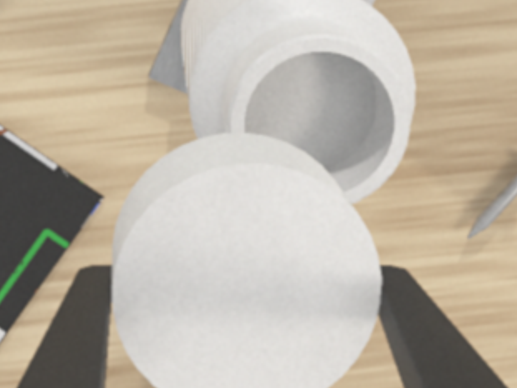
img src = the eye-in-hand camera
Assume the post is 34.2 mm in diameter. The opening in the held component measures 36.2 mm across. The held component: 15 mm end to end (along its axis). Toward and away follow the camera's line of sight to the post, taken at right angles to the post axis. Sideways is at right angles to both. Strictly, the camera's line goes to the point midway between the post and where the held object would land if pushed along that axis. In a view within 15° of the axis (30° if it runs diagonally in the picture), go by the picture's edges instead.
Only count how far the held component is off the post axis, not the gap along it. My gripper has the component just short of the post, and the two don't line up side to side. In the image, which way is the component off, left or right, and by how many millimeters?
Left, 21.5 mm
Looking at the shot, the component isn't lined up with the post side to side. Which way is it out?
Left
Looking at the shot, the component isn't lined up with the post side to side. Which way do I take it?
Right
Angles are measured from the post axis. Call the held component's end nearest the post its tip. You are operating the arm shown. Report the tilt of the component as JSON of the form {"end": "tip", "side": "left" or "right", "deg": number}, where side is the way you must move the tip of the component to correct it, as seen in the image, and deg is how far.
{"end": "tip", "side": "right", "deg": 3}
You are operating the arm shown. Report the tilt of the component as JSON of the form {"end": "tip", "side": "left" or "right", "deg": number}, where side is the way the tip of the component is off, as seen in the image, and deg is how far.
{"end": "tip", "side": "left", "deg": 3}
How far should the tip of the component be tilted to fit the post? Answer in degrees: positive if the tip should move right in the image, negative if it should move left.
+3°
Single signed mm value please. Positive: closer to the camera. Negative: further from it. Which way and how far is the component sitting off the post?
-7.3
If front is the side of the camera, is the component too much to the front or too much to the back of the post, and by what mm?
Too much to the back, 7.3 mm.
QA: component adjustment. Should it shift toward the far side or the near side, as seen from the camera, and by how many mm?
Near side, 7.3 mm
